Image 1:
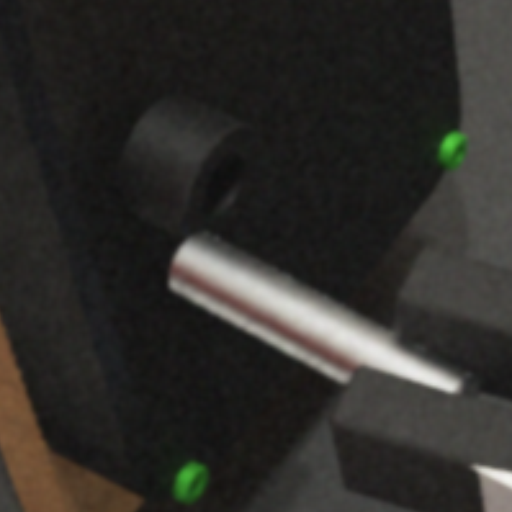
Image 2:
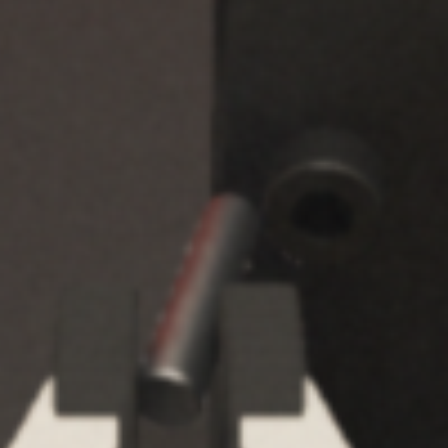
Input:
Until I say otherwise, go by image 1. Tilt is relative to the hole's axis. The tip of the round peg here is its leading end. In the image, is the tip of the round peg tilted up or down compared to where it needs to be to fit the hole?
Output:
up
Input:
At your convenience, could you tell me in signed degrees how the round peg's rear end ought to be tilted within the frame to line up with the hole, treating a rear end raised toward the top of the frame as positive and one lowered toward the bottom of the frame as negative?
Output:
+3°
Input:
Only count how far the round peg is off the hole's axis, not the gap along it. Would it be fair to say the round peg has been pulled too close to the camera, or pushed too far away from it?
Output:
pulled
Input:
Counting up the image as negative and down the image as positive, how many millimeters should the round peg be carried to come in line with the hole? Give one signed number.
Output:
-8.0 mm
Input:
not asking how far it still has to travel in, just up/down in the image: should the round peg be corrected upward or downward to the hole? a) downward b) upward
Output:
b
